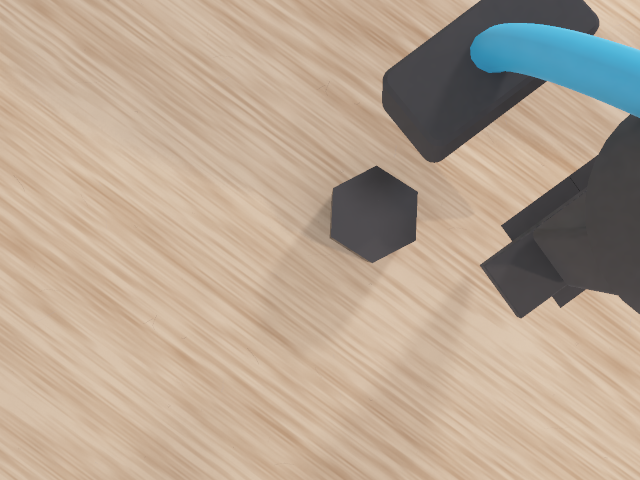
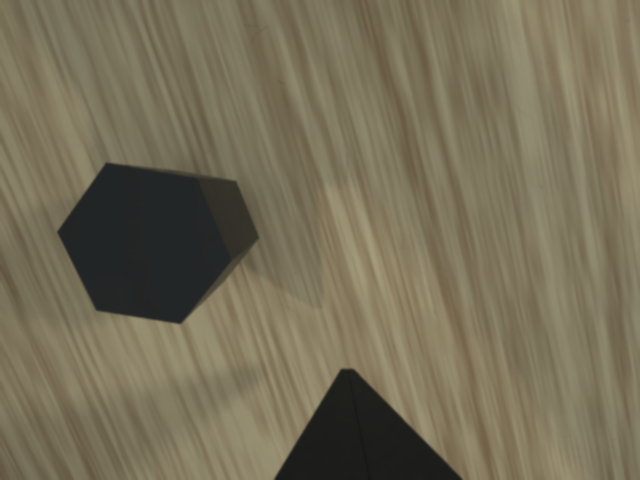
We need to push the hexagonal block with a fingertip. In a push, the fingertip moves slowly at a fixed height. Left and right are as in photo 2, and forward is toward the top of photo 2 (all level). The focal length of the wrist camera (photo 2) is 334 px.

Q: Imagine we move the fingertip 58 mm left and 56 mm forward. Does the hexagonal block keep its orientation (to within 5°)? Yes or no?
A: No
